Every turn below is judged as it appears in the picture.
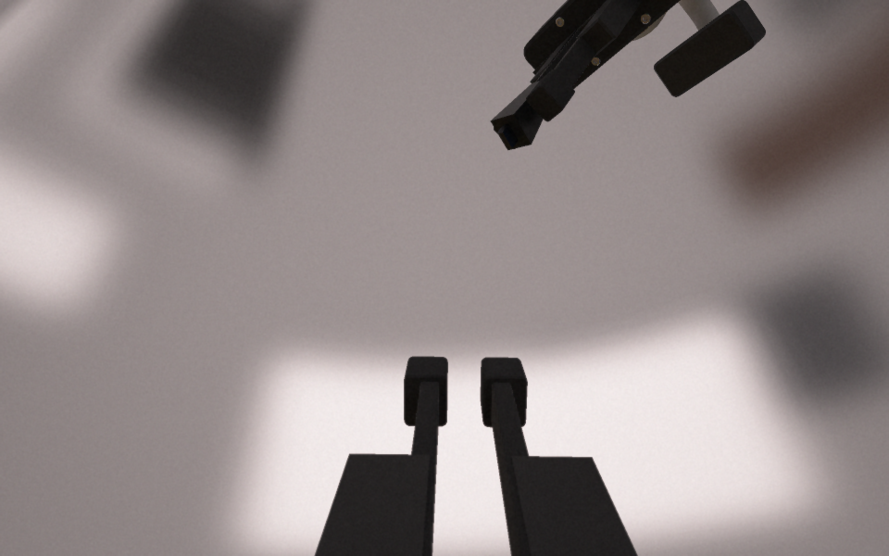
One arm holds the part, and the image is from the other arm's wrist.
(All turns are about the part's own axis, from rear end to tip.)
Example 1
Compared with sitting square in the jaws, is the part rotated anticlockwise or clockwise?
Clockwise

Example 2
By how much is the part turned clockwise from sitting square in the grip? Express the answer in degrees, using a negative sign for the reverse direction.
+19
